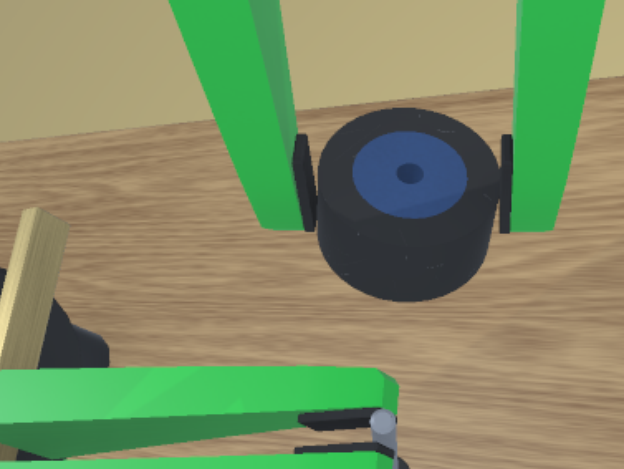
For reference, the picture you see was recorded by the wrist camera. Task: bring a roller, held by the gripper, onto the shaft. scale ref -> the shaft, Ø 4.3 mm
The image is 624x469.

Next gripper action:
Swing the roller's back end 4.8° to the left and 13.1° toward the viewer, pivoting on its leading end. Move the roller 4.7 mm to the left and 31.8 mm toward the viewer. Then guide it straight on.

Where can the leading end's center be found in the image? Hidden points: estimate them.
(403, 233)

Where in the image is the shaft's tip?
(382, 420)

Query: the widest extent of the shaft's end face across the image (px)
17 px

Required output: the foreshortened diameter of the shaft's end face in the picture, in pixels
17 px

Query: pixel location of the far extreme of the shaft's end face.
(382, 411)

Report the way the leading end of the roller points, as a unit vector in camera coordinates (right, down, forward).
[-0.09, 0.62, 0.78]

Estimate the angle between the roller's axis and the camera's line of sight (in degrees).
38.2°

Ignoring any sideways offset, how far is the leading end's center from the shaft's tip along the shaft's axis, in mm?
Hard to tell from nearly end-on: roughly 0 to 12 mm. A look from the side would help.

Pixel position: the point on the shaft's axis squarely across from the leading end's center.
(382, 413)

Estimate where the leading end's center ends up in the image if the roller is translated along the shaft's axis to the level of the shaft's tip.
(403, 244)

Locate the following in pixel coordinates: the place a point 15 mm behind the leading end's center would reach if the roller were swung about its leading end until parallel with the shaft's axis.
(402, 195)

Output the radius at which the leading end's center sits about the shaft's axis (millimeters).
32.1 mm
